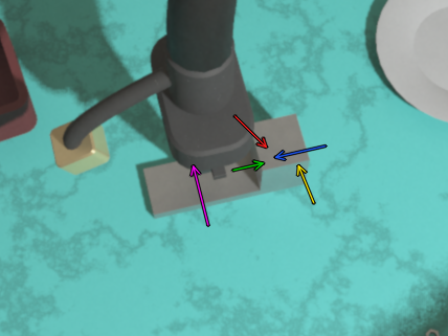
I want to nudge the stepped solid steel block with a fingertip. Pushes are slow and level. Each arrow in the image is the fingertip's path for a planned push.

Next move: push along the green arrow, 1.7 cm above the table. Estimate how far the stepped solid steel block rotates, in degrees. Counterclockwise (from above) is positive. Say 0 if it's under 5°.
0

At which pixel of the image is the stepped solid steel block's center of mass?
[253, 163]

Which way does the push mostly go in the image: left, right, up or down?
right
